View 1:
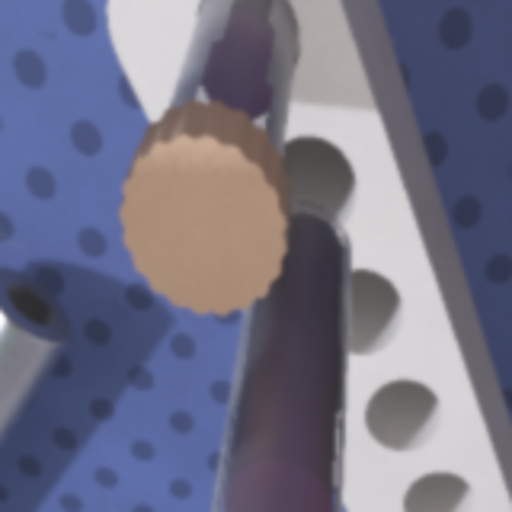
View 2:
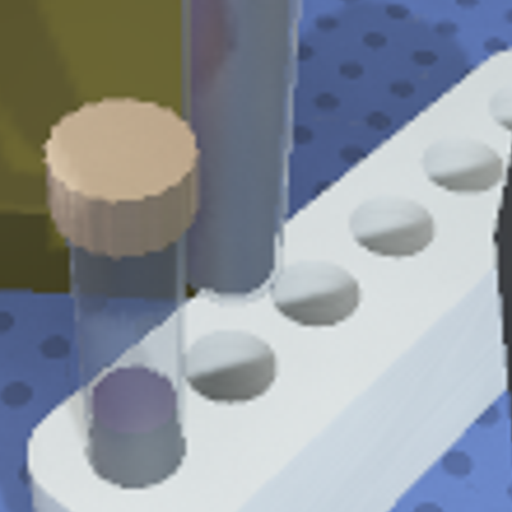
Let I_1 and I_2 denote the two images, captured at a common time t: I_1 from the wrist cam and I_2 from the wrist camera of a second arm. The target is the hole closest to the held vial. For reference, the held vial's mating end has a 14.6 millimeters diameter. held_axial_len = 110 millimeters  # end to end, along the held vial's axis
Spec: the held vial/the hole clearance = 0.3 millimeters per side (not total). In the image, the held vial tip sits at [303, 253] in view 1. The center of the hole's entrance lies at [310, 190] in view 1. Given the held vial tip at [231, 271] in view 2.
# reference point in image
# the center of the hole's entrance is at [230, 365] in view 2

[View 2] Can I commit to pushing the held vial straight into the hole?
Yes. It's lined up and straight, so push it straight in.
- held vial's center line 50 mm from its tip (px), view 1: [283, 453]
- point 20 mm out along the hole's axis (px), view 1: [304, 248]
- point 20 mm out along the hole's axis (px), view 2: [232, 281]
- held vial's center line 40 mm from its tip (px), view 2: [238, 58]
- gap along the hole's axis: 22 mm
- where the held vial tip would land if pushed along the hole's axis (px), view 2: [228, 366]
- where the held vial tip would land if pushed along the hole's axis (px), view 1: [310, 188]
